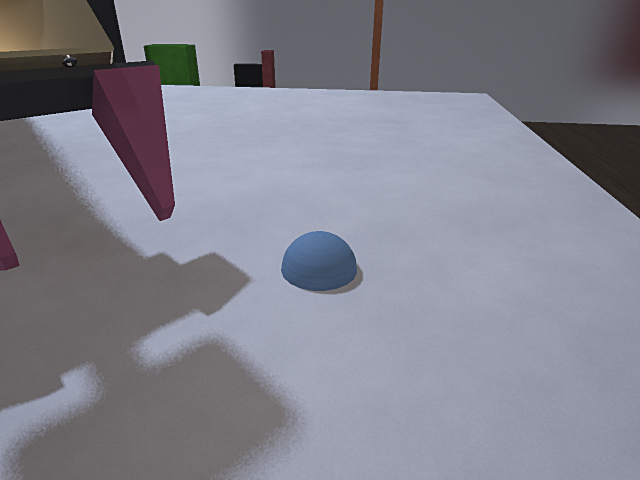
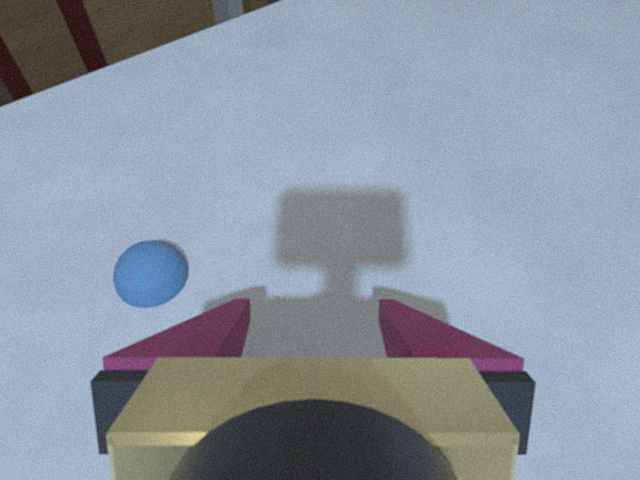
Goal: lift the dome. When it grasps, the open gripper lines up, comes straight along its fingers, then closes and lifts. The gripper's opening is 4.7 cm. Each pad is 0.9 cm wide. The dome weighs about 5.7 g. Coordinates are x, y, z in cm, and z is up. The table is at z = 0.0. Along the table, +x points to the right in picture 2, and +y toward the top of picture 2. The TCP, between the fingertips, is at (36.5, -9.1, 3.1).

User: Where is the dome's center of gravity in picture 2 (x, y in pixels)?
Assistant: (148, 268)
